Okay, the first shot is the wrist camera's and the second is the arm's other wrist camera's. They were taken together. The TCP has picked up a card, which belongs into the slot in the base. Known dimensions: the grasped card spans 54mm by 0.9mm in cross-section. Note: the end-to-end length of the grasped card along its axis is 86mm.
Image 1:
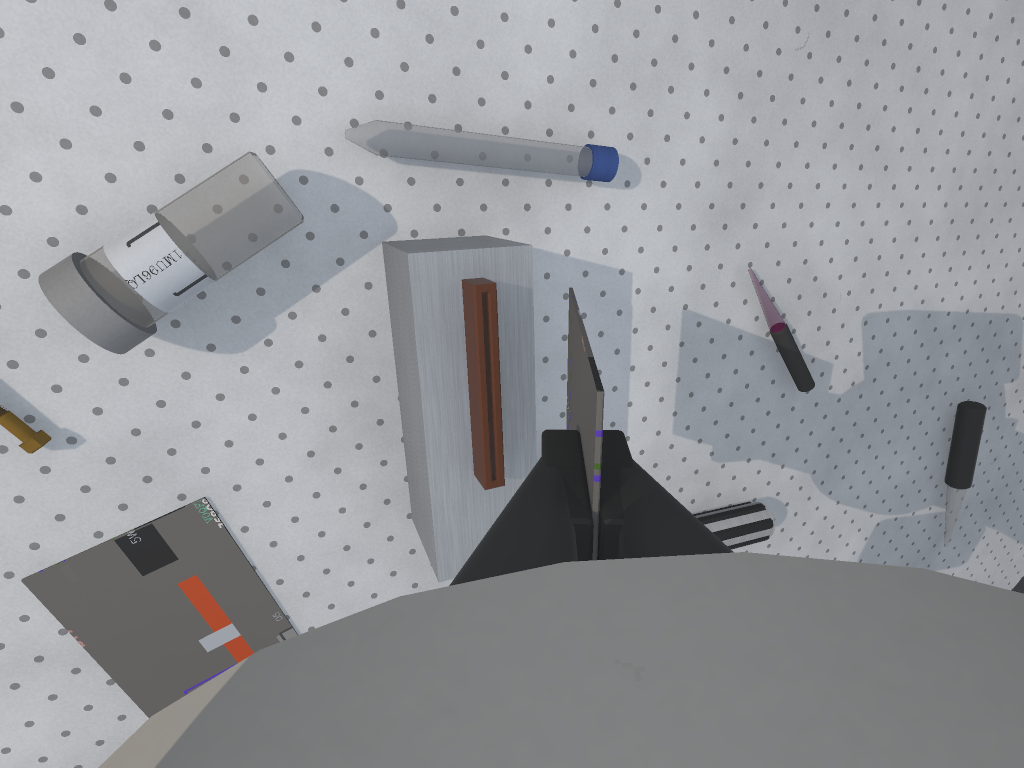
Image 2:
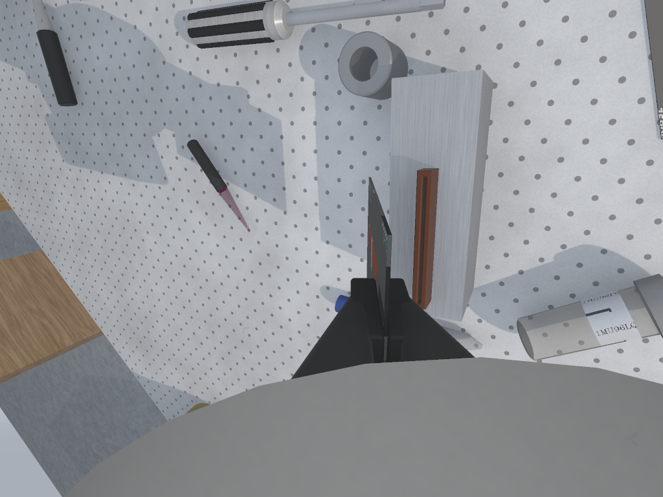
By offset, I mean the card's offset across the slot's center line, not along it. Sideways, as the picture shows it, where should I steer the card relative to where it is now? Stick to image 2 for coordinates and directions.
Further right

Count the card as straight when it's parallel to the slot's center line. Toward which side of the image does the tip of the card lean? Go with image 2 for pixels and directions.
Left
